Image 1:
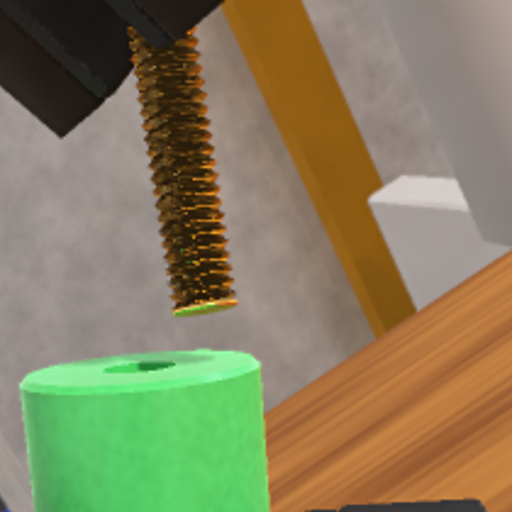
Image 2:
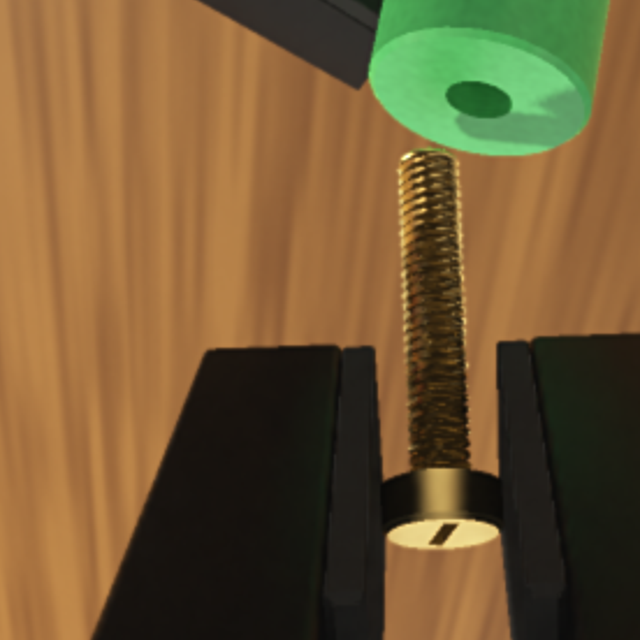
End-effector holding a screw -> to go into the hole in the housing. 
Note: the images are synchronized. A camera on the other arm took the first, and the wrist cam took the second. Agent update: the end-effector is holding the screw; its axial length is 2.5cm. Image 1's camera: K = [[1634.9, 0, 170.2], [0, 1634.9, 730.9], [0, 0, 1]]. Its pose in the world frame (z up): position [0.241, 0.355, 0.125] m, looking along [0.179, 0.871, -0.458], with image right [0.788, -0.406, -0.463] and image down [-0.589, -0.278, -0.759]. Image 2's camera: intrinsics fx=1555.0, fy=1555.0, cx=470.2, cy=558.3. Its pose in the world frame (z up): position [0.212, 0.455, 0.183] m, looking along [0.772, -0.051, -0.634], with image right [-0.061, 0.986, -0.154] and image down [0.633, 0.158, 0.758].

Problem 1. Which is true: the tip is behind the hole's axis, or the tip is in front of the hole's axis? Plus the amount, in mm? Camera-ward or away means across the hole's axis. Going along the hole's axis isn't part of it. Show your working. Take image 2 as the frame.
Image 2: tip at [428, 161], hole at [479, 100]
Image 1: tip at [205, 311], hole at [139, 367]
Let g be the gap along the axis, d the offset away from image 2's camera, and s the offset to the right in image 2
s ≈ -2.5 mm
In image 2 it looks 4.4 mm out along the axis: 0.86 g + 0.51 d + 0.01 s = 4.4
In image 1 it looks 4.1 mm across the axis (right is positive): 0.96 d - 0.27 s = 4.1
Solving: g = 3.0 mm, d = 3.6 mm
=> 3.6 mm behind
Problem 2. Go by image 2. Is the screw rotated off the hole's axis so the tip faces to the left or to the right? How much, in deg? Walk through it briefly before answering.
Tip at [428, 161]
20 mm back along its center line: [439, 454]
If it were straight, that would be at [372, 450]
The difference has a component of 66.9 px to the right
At about 16.19 px/mm, that's 66.9 / 16.19 = 4.1 mm
Its back end leans asin(4.1 / 20) = 12° that way, so its tip points to the left
=> 12 degrees left
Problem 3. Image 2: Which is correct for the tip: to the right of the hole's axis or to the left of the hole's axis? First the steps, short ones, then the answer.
Tip at [428, 161], hole at [479, 100]
Gap along the axis ≈ 3.0 mm
Pushed straight in, it lands at [436, 120]
Its miss has a component of 38.2 px to the left
Scale that way ≈ 15.55 px/mm
Offset = 38.2 / 15.55 = 2.5 mm
=> Left
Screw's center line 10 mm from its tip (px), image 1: [177, 132]
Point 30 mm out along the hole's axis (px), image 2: [395, 551]
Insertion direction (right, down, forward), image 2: [0.17, -0.96, 0.25]
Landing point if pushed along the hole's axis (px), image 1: [209, 364]
